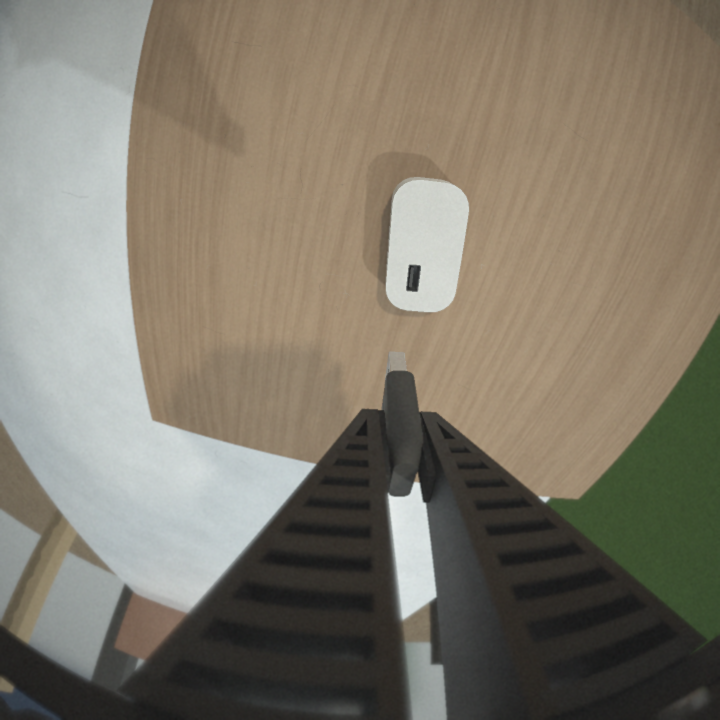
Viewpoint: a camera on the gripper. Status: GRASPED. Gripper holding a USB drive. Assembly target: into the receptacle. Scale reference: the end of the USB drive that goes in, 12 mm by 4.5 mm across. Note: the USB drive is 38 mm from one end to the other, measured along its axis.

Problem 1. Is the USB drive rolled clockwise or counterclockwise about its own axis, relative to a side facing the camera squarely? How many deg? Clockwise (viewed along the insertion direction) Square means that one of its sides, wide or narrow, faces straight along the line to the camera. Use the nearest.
clockwise, 10°
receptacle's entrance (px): (413, 278)
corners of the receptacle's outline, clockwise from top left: (409, 265), (420, 266), (417, 291), (406, 290)
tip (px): (394, 368)
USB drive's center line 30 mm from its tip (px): (400, 451)
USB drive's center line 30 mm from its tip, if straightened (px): (396, 448)

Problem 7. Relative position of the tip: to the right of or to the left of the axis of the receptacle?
left

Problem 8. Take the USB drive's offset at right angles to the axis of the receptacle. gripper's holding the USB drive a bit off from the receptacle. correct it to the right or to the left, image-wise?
to the right

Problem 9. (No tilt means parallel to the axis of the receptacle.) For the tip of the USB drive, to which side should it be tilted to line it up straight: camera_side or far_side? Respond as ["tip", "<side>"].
["tip", "far_side"]

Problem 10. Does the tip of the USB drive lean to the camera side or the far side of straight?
It leans to the camera side, by 2°.
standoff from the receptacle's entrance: 67 mm
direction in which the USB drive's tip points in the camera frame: [0.02, -0.60, 0.80]
